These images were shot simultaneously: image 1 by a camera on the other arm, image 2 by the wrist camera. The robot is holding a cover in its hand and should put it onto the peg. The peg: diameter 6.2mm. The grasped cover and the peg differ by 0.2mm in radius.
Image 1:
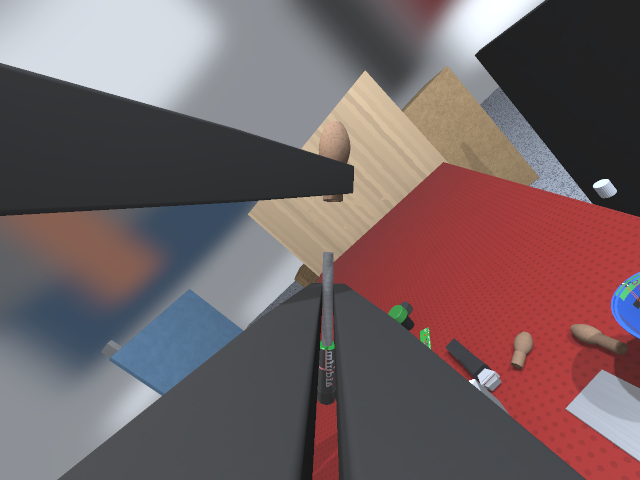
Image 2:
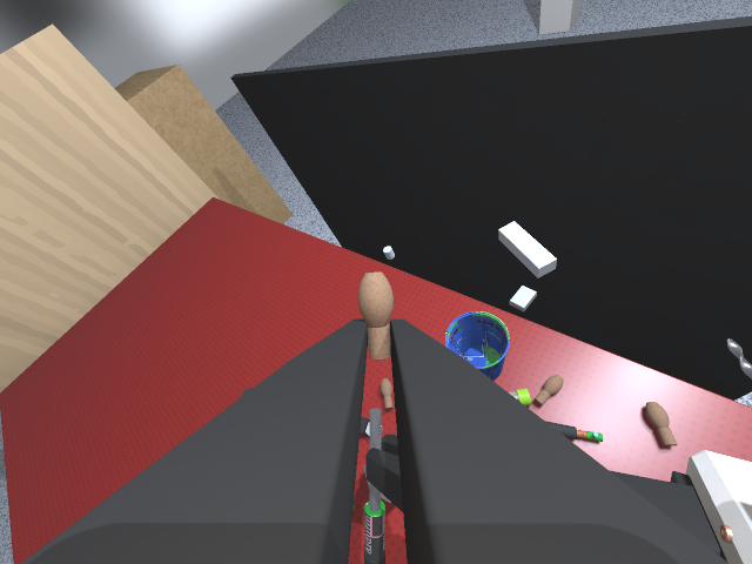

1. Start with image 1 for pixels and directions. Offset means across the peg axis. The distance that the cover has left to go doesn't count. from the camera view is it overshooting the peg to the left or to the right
to the right
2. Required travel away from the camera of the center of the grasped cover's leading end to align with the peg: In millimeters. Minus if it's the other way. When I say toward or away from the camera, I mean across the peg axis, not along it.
1.6
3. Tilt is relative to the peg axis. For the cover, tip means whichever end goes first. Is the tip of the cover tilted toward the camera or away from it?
toward
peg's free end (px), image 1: [328, 252]
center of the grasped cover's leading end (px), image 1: [332, 200]
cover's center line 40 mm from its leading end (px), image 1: [335, 126]
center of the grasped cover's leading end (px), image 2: [380, 356]
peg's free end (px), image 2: [375, 411]
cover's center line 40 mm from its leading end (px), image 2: [373, 275]
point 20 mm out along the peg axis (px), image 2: [375, 374]
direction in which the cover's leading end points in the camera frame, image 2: [0.09, 0.99, 0.11]
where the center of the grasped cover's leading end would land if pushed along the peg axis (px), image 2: [380, 410]
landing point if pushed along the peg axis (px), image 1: [332, 253]
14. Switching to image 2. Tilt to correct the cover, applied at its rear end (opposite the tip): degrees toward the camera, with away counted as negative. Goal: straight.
5°
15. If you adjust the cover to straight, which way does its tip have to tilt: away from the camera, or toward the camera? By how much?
Away from the camera, 5 degrees
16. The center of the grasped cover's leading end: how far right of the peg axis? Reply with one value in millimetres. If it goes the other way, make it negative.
2.6
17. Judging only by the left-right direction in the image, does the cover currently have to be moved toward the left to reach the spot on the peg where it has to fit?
Yes
